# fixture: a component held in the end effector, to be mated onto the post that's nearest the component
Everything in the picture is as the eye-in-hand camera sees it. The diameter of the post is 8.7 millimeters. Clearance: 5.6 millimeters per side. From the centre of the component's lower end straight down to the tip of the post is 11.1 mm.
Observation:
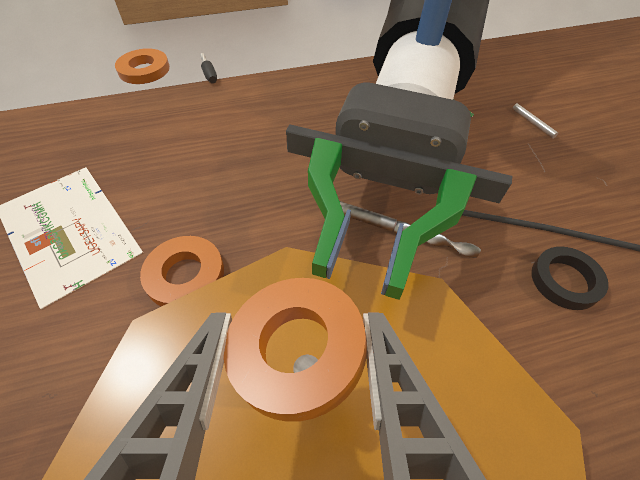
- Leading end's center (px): [298, 349]
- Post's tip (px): [307, 367]
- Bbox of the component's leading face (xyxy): [232, 290, 366, 421]
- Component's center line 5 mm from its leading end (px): [294, 341]
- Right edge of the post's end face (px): [320, 366]
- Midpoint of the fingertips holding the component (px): [297, 318]
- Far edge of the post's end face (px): [305, 354]
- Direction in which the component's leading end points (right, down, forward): [0.16, 0.62, 0.77]
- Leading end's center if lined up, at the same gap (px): [306, 355]
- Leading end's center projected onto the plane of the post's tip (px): [299, 361]
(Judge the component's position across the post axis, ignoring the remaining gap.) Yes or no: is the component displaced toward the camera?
No
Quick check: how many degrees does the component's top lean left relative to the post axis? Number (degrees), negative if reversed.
+9
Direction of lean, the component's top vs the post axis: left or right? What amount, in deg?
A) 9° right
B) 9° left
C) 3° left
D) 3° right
B
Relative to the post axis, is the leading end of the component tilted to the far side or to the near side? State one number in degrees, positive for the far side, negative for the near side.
-4
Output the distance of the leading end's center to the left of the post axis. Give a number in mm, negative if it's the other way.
+2.0
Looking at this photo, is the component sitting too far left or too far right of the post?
It's sitting too far left.
